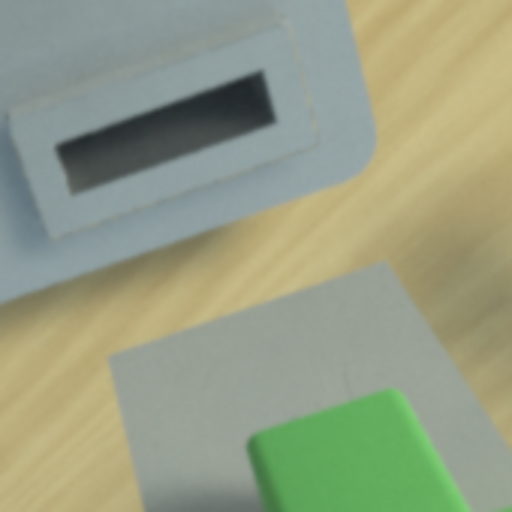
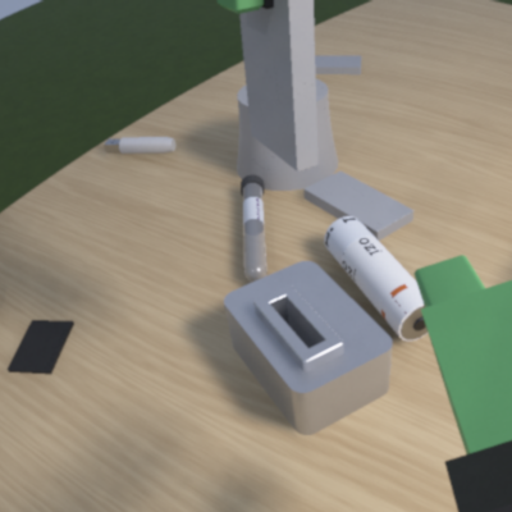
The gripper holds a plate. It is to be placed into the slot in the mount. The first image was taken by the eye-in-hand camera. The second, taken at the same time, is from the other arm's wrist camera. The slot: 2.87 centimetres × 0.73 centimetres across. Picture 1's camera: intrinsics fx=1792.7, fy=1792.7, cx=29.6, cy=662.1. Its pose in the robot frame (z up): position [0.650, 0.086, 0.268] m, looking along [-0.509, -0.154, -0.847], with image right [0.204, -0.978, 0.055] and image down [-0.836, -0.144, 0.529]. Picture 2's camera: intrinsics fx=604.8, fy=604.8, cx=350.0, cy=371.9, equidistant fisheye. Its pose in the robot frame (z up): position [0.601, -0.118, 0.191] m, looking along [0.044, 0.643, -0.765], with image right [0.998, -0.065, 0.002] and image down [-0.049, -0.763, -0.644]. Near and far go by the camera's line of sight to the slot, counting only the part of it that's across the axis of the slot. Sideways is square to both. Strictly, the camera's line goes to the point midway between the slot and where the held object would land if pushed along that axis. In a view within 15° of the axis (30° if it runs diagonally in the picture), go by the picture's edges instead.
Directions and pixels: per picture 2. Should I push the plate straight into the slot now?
Yes. It's lined up and straight, so push it straight in.
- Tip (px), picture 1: (253, 338)
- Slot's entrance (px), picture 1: (165, 134)
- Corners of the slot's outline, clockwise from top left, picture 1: (53, 145), (262, 70), (277, 123), (70, 197)
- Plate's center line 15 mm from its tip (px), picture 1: (280, 400)
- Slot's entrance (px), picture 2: (296, 320)
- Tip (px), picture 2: (283, 149)
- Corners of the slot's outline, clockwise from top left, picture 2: (269, 302), (285, 295), (325, 339), (308, 348)
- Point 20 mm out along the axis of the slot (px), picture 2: (293, 280)
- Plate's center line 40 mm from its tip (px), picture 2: (274, 21)
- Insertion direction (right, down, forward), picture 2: [0.00, 0.64, 0.76]
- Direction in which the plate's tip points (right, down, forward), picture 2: [0.00, 0.64, 0.76]
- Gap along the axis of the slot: 71.8 mm
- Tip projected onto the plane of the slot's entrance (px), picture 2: (296, 320)
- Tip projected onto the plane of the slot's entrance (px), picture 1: (166, 134)
